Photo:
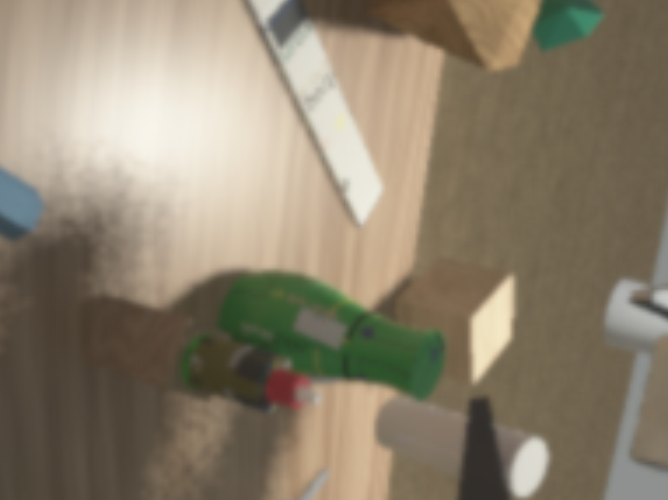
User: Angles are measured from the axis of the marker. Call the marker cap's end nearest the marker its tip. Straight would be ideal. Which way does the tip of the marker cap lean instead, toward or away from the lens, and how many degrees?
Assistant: Away from the lens, 15°
